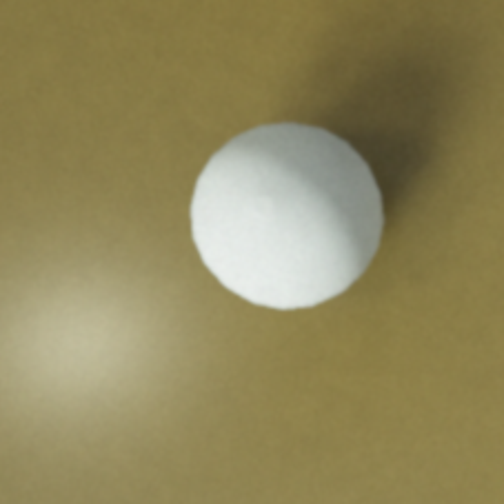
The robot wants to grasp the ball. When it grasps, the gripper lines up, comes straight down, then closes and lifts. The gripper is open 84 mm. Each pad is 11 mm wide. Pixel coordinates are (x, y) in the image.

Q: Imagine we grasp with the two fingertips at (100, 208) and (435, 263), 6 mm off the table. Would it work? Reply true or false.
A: true
